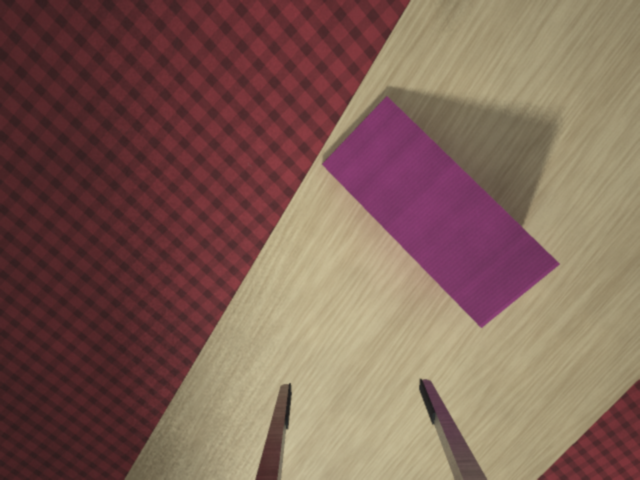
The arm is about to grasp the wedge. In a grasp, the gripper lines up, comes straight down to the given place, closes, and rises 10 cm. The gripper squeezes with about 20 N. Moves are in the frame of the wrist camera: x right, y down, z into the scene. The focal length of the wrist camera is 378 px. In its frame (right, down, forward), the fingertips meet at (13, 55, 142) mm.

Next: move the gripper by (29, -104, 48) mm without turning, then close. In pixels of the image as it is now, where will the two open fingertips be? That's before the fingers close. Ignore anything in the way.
(356, 143) and (452, 139)

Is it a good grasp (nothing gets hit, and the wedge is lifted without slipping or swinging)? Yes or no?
No
